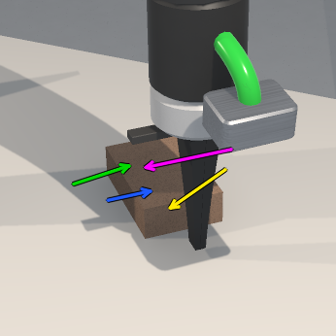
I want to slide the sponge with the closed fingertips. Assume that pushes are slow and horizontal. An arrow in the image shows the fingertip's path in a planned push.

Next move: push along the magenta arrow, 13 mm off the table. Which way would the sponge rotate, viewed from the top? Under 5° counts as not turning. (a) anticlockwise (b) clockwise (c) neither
a
